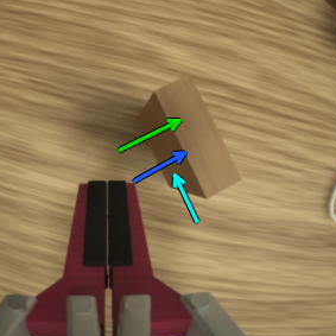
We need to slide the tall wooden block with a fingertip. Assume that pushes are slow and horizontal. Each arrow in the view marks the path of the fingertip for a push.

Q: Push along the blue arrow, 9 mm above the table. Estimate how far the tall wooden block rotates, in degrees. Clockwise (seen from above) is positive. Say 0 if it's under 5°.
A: -50
